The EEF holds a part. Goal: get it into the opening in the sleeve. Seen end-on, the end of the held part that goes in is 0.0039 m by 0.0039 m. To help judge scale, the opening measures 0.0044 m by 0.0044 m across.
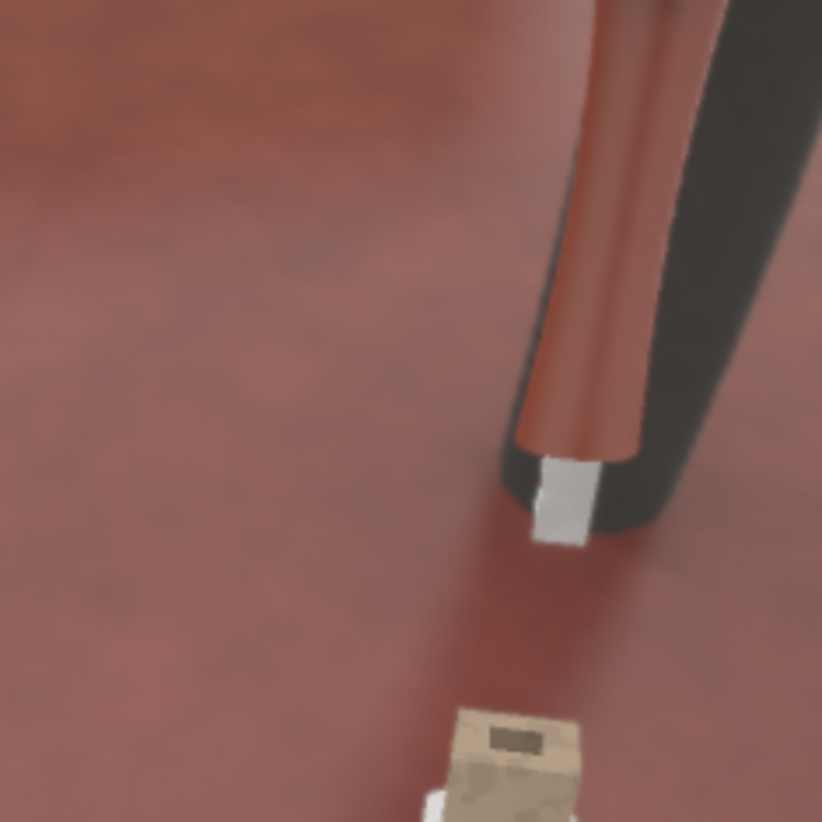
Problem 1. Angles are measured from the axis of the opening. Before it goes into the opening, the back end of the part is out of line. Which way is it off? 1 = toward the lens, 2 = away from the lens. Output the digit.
1

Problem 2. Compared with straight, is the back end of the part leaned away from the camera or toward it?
Toward the camera

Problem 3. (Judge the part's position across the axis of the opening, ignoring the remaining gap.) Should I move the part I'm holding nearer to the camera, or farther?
I should move it nearer.

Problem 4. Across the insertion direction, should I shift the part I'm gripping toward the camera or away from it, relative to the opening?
I should shift it toward the camera.

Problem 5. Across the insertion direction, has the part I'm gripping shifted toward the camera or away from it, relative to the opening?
It has shifted away from the camera.
